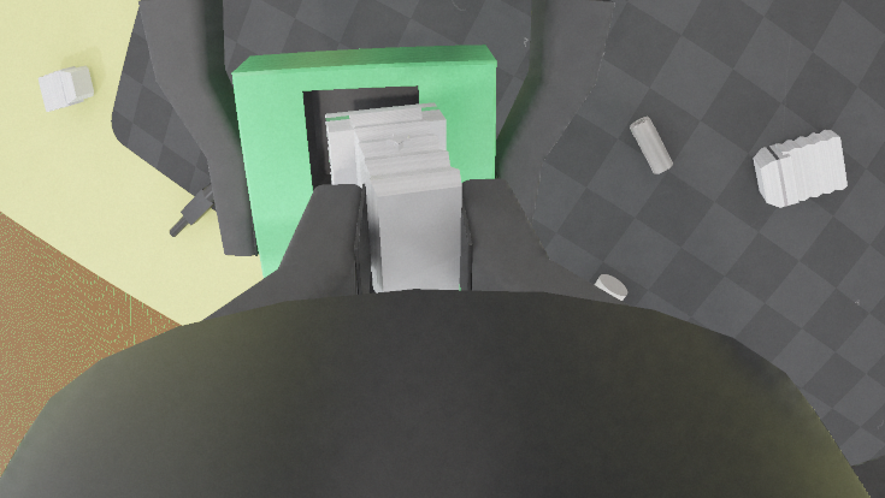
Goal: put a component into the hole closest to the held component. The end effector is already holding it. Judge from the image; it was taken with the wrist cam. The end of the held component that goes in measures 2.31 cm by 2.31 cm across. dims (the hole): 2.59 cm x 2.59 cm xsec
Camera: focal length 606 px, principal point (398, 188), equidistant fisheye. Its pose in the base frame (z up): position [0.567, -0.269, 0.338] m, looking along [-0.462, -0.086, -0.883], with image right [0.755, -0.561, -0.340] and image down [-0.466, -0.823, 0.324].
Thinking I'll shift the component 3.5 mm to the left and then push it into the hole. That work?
Not yet. Tilt the component's tail end 12° to the left and 3° toward the viewer, pivoting on its tip. Then make that move, and guide it straight in.
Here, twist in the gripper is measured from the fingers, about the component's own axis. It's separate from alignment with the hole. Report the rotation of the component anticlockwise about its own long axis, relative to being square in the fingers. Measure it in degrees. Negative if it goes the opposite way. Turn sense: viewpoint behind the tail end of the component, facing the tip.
0
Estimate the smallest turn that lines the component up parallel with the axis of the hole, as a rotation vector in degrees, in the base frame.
[-10, -6, 1]
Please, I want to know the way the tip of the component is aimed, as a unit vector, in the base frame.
[-0.32, 0.43, -0.85]
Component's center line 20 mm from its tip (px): (395, 189)
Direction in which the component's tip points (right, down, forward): [-0.19, -0.48, 0.86]
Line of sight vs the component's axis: 27°
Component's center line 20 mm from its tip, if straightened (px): (375, 183)
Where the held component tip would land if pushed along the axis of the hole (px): (378, 142)
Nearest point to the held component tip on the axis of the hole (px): (363, 146)
